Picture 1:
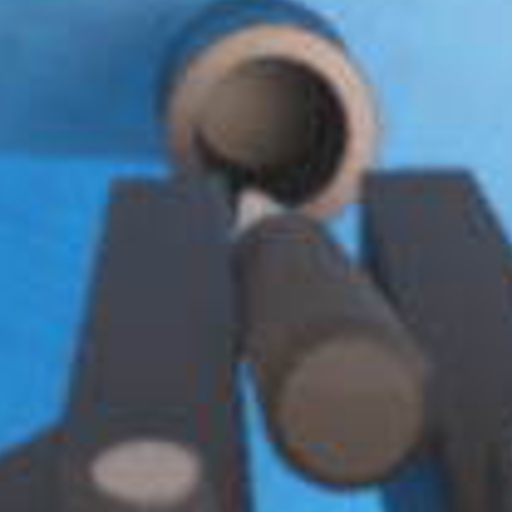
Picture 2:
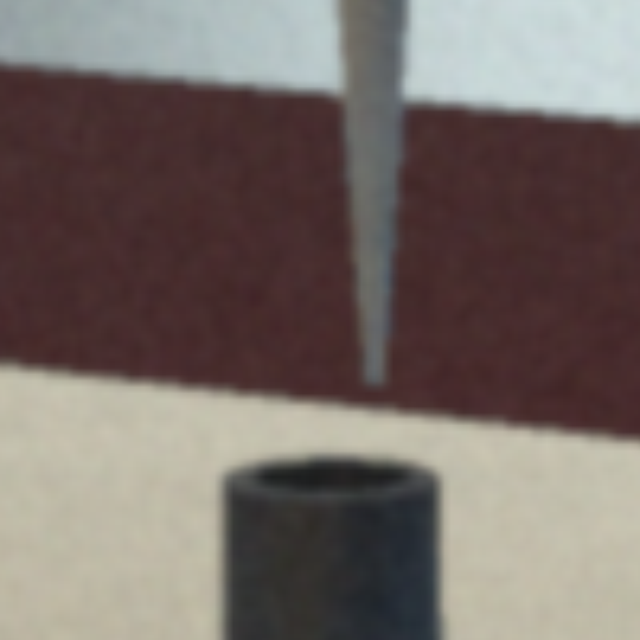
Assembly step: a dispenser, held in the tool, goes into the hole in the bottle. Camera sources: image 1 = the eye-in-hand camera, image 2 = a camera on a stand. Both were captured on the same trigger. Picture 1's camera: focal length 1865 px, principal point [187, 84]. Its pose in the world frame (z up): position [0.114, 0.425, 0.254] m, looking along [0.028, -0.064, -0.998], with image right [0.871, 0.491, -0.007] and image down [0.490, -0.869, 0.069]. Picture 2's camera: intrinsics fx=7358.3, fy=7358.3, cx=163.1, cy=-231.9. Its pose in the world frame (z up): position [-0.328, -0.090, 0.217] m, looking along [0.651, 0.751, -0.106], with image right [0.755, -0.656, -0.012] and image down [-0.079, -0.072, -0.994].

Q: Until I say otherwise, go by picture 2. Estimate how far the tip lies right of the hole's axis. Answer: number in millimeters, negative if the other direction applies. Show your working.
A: Tip at [374, 382], hole at [331, 476]
Gap along the axis ≈ 9.7 mm
Pushed straight in, it lands at [375, 484]
Its miss has a component of 44.1 px right
Scale that way ≈ 10.68 px/mm
Offset = 44.1 / 10.68 = 4.1 mm
=> 4.1
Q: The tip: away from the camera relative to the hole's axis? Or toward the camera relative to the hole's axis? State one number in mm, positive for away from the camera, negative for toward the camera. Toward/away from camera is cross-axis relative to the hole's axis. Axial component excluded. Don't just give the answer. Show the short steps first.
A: Tip at [374, 382], hole at [331, 476]
Gap along the axis ≈ 9.7 mm
Pushed straight in, it lands at [375, 484]
Its miss has a component of 8.2 px toward the camera
Scale that way ≈ 2.16 px/mm
Offset = 8.2 / 2.16 = 3.8 mm
=> -3.8
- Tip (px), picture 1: [250, 200]
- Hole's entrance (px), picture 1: [272, 133]
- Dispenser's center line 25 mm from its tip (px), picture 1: [270, 241]
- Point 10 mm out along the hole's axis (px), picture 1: [276, 143]
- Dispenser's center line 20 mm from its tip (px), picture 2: [373, 169]
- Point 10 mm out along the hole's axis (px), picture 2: [330, 371]
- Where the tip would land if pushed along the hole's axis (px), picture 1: [247, 186]
